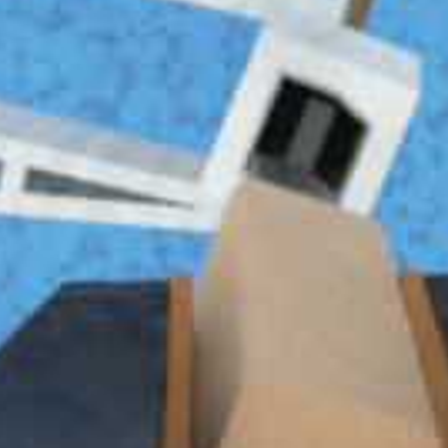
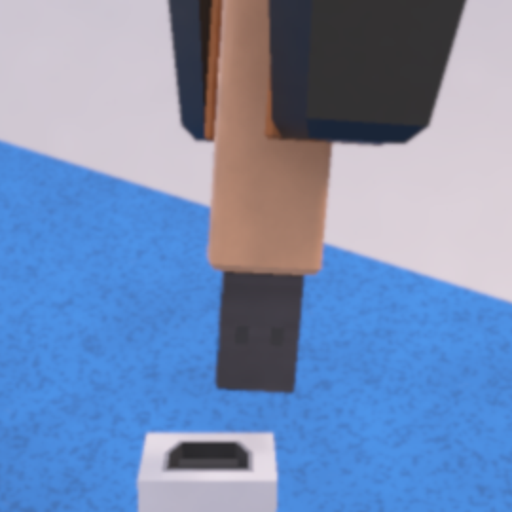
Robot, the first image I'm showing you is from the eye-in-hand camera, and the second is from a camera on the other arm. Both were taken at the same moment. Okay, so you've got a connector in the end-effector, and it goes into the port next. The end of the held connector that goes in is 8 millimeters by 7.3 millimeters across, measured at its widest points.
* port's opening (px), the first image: (308, 141)
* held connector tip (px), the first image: (282, 213)
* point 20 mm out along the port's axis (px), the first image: (292, 187)
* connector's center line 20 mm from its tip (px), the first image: (293, 302)
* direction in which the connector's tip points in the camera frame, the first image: [0.00, -0.25, 0.97]
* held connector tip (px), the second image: (252, 385)
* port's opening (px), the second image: (208, 455)
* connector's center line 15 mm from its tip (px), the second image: (264, 238)
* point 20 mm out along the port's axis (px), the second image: (208, 270)
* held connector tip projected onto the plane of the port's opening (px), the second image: (251, 455)
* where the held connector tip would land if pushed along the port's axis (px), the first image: (288, 194)
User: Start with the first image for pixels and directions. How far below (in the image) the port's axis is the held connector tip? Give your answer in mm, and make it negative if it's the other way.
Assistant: 4.4
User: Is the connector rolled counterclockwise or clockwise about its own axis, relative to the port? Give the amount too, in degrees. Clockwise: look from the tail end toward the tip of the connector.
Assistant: 2.6° counterclockwise
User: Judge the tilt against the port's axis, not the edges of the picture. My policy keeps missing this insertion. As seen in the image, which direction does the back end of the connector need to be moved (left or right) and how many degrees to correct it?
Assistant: Left, 6.0 degrees
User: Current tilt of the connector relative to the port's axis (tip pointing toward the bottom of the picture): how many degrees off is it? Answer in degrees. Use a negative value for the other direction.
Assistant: -6.2
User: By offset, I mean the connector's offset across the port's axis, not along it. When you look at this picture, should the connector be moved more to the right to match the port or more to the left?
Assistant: right
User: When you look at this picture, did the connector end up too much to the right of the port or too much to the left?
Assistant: left
